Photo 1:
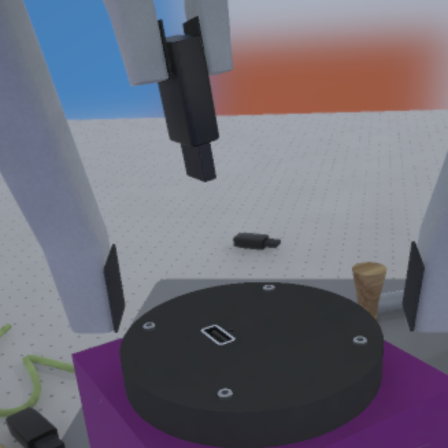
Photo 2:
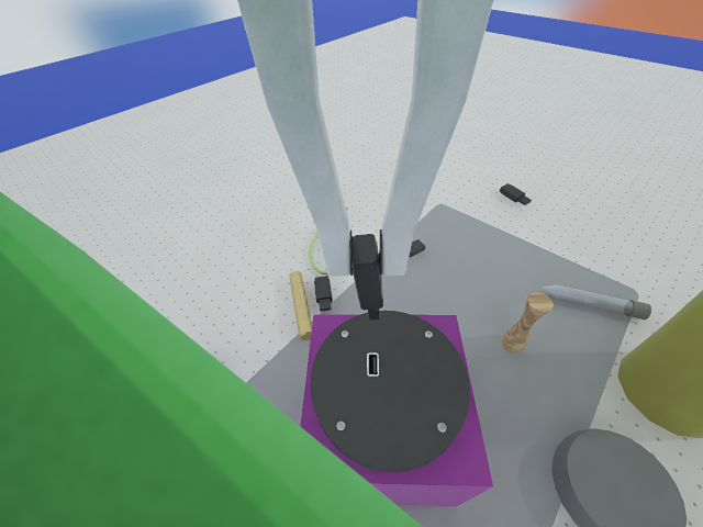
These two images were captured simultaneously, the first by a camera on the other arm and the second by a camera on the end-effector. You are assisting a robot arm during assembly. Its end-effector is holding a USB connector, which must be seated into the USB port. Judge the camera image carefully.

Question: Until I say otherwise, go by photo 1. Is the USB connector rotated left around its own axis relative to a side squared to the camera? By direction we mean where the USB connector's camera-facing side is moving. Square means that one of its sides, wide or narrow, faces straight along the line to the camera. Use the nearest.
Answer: no
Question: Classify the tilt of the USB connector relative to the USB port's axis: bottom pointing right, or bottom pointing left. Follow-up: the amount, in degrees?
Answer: 6 degrees right
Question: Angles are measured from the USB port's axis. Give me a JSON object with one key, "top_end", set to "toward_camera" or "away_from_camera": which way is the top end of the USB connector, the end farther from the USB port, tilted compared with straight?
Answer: {"top_end": "toward_camera"}
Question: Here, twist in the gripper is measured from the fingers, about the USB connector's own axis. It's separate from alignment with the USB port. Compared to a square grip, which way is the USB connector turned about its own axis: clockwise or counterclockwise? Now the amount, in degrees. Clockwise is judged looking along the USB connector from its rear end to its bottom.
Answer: 1 degree counterclockwise
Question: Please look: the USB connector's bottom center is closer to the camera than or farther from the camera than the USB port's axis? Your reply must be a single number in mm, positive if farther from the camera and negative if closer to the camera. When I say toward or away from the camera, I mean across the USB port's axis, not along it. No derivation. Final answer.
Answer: +1.5
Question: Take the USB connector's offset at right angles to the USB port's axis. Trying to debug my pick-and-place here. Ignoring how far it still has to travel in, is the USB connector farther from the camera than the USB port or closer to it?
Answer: Farther
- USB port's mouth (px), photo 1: [217, 334]
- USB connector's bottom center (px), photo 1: [201, 177]
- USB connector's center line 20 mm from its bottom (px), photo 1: [189, 113]
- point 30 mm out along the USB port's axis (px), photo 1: [211, 255]
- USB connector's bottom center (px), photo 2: [374, 309]
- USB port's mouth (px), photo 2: [372, 364]
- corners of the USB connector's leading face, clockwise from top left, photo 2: [369, 299], [378, 298], [379, 319], [369, 320]
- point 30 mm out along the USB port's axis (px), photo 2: [373, 339]
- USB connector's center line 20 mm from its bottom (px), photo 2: [369, 282]
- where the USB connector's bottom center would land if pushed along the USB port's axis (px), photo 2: [372, 361]
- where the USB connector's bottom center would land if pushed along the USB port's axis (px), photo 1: [215, 332]
